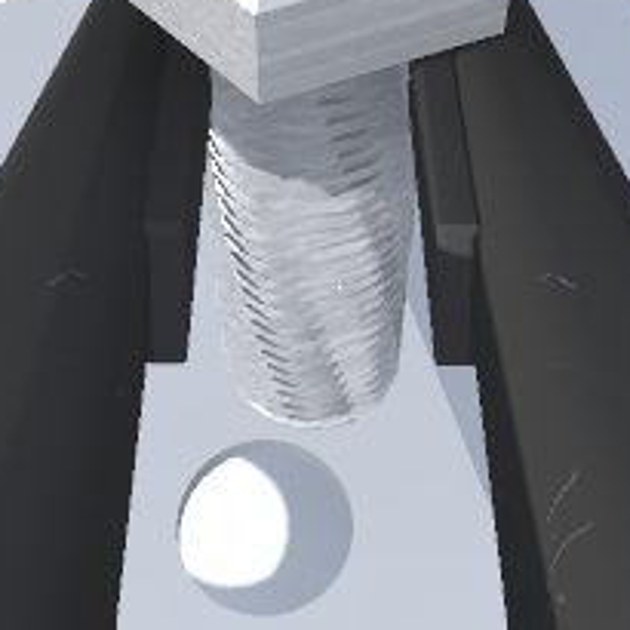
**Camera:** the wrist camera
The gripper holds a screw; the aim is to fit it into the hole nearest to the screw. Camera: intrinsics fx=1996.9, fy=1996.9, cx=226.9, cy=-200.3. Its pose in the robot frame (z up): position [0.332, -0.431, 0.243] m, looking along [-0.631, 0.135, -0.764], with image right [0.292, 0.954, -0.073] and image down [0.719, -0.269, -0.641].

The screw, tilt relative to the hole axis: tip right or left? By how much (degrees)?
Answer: 2° left

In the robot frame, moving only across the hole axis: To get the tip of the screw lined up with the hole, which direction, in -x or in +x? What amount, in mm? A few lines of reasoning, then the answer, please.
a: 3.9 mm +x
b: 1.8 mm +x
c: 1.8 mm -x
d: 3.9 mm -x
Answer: Move right ≈ -6.3 mm, along [0.19, 0.98, 0.00]
Move away from the camera ≈ -5.2 mm, along [-0.98, 0.19, 0.00]
x: -6.3 × 0.19 + -5.2 × -0.98 = 3.9 mm
Answer: a

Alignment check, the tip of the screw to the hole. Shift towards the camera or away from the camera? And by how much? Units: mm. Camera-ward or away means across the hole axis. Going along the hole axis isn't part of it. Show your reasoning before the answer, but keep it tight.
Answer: Tip at (311, 345), hole at (264, 525)
Gap along the axis ≈ 27.2 mm
Pushed straight in, it lands at (322, 464)
Its miss has a component of 52.7 px away from the camera
Scale that way ≈ 10.15 px/mm
Offset = 52.7 / 10.15 = 5.2 mm
Answer: 5.2 mm towards

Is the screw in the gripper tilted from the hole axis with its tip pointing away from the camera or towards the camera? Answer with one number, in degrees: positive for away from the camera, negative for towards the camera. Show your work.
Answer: If it were straight, the screw would be seen about 25° from end-on
It's seen about 21° from end-on
Its rear end leans 25 - 21 = 4° towards the camera, so its tip points away from the camera
Answer: 4

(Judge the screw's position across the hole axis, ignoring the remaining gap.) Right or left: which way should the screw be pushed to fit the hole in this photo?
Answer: It should be pushed to the left.

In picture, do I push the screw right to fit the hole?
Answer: No

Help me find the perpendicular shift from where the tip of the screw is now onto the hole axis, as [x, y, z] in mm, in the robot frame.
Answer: [3.9, -7.2, 0.0]

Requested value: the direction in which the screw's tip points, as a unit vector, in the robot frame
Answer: [-0.07, -0.02, -1.00]

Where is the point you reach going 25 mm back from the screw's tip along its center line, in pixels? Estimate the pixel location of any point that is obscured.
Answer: (311, 224)

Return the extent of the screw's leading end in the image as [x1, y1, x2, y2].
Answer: [229, 267, 393, 426]

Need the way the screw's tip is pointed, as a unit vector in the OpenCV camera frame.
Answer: [0.03, 0.59, 0.80]

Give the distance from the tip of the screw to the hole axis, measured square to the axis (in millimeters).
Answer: 8.2
